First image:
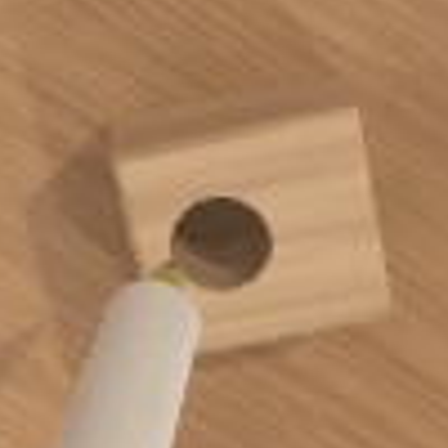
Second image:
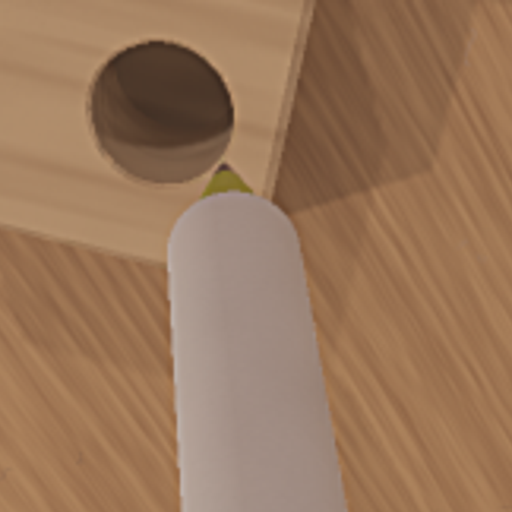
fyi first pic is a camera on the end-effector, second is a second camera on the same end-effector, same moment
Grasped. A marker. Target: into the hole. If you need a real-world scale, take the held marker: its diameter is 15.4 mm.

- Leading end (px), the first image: [170, 263]
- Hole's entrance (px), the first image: [220, 245]
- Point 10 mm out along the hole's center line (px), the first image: [223, 265]
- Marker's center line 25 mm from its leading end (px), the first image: [152, 320]
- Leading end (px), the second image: [224, 168]
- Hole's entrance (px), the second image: [162, 115]
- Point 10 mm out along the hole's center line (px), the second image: [153, 141]
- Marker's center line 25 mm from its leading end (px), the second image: [233, 251]
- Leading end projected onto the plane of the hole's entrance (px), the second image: [229, 146]
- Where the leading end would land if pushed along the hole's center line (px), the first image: [169, 247]
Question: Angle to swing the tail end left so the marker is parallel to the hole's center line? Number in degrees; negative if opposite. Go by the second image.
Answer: +8
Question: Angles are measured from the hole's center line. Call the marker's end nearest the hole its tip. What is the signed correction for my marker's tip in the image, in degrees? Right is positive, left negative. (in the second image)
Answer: 8°
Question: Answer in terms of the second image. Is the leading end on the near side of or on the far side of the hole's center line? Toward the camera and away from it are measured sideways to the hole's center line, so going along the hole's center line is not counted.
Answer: Far side
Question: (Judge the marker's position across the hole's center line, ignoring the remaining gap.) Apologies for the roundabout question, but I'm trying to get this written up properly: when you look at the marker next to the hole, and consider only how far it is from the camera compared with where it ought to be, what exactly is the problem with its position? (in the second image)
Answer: It's too far from the camera
